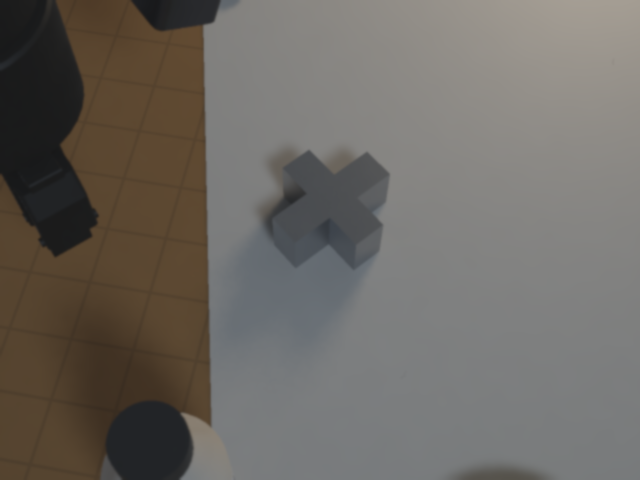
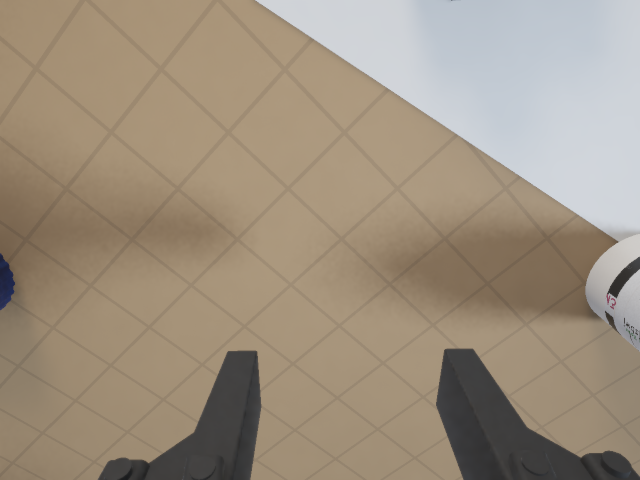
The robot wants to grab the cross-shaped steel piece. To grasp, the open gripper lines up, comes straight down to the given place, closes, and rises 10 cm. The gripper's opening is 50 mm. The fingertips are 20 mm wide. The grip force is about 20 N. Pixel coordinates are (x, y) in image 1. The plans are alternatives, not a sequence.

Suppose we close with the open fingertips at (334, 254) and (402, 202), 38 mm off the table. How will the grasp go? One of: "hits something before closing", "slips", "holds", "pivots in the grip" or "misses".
misses

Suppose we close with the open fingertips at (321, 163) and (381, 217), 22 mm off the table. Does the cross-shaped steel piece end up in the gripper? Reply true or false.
false

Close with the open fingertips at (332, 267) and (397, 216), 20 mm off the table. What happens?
It's held firmly, and lifts cleanly.

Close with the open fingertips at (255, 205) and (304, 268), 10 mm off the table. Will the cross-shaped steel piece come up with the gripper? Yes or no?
Yes

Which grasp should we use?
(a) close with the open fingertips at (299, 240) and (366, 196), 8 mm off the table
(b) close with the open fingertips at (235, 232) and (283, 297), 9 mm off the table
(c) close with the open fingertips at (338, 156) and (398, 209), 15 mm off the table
(c)
